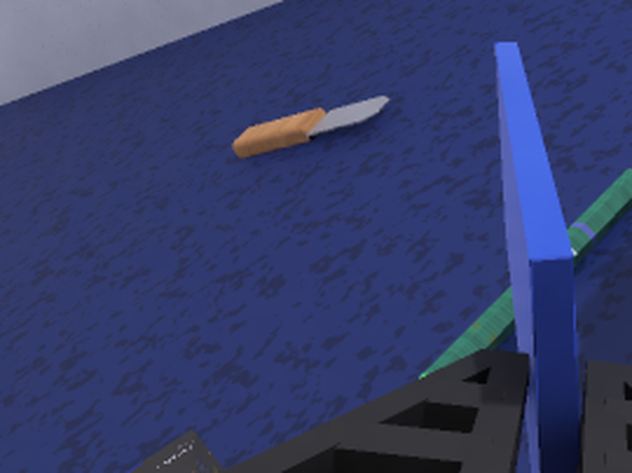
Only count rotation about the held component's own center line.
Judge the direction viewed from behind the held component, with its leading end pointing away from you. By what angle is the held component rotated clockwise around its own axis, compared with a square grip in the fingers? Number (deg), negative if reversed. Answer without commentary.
-9

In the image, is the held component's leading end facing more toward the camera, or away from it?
away

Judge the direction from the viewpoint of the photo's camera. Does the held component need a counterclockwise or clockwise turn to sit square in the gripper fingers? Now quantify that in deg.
9° clockwise

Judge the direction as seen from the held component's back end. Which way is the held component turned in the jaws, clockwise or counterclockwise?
counterclockwise

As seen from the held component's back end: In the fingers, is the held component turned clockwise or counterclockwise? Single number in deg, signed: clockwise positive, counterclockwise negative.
-9
